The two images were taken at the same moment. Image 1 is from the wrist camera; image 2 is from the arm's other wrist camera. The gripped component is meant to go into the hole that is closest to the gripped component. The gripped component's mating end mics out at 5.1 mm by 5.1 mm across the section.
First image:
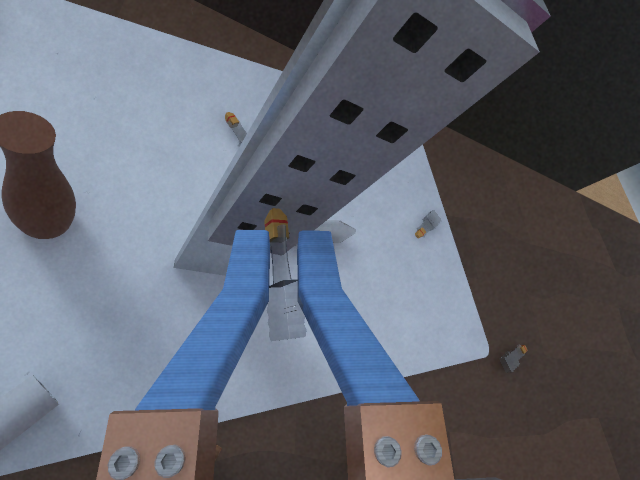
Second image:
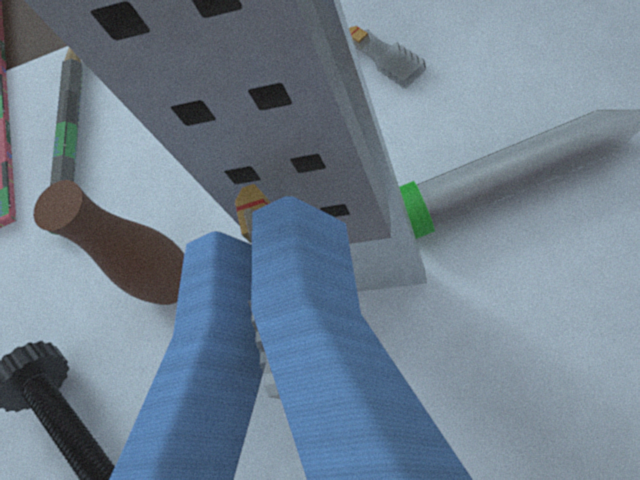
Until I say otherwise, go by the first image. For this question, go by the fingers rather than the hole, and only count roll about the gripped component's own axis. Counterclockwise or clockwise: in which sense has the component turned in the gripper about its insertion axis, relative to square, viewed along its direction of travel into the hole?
Clockwise
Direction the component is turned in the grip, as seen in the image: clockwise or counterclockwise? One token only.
clockwise
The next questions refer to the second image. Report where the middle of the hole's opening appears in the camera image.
[242, 175]
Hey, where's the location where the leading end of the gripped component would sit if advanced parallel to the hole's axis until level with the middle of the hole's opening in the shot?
[250, 173]
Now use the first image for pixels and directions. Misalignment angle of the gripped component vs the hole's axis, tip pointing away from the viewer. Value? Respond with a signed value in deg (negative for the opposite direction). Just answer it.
-9
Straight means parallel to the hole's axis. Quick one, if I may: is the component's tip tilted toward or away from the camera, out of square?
Toward
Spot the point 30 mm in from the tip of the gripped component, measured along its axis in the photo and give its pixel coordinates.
[285, 316]
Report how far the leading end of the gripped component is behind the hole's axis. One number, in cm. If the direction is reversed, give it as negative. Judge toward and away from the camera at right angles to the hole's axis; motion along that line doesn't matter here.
0.05
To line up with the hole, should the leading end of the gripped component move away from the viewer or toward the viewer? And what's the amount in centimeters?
toward, 0.05 cm
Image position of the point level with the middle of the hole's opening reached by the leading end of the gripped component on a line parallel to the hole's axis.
[275, 201]
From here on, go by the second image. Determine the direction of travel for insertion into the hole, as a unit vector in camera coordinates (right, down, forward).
[-0.03, -0.91, 0.42]
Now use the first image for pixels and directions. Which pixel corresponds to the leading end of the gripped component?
[274, 209]
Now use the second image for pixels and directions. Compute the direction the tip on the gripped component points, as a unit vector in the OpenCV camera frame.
[-0.22, -0.90, 0.36]
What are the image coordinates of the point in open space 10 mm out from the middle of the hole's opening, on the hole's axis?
[241, 226]
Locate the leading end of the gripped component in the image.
[250, 188]
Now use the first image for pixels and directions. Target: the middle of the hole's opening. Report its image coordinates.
[270, 200]
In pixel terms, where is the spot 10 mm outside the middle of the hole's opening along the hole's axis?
[269, 231]
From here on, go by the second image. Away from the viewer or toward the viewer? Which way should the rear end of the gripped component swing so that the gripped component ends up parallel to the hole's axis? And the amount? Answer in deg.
toward, 1°
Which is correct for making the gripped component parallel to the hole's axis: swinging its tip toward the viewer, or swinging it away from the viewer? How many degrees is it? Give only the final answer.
away, 1°
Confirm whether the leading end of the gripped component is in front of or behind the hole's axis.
in front
